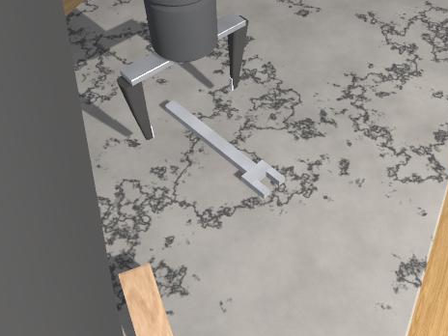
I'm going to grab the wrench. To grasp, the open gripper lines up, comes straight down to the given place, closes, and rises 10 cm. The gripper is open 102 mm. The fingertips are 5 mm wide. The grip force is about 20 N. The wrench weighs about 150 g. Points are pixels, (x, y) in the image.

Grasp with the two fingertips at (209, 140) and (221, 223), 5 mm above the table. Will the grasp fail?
Yes
